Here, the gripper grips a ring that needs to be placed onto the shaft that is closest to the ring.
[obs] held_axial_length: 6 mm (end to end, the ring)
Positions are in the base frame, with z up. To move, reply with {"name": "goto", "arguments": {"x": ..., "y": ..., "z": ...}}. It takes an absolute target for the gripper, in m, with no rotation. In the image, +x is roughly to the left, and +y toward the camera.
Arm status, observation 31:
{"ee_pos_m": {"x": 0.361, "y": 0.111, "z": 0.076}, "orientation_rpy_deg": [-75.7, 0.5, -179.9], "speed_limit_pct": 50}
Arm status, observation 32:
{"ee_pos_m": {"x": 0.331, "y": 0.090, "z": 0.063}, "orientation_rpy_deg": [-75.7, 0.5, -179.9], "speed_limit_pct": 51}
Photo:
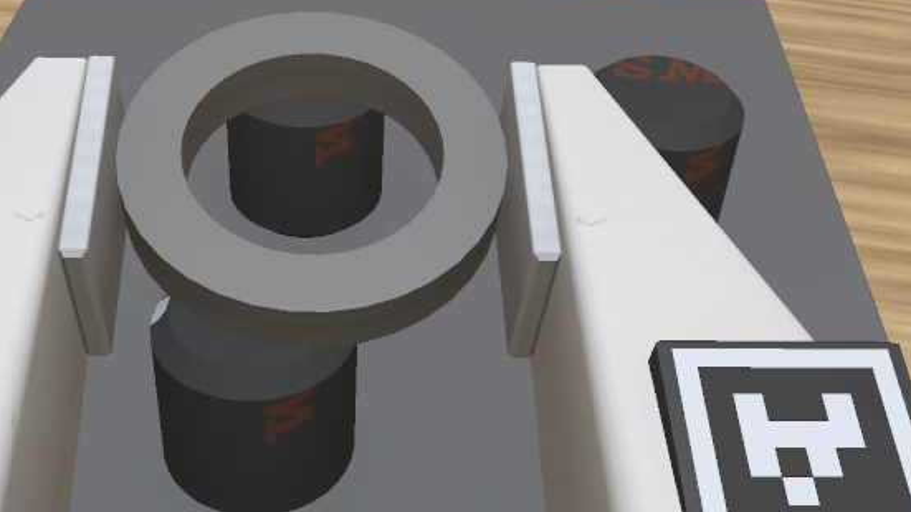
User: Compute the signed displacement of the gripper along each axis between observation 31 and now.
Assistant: {"x": -0.030, "y": -0.021, "z": -0.013}

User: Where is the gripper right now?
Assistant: {"x": 0.331, "y": 0.090, "z": 0.063}

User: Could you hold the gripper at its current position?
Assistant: {"name": "goto", "arguments": {"x": 0.331, "y": 0.090, "z": 0.063}}

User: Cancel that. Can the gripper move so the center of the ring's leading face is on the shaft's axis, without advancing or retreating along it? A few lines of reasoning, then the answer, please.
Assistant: Now at {"x": 0.331, "y": 0.090, "z": 0.063}
Move by {"x": 0.006, "y": 0.004, "z": 0.000}
x: 0.331 + 0.006 = 0.337
y: 0.090 + 0.004 = 0.094
z: 0.063 + 0.000 = 0.063
So: {"name": "goto", "arguments": {"x": 0.337, "y": 0.094, "z": 0.063}}
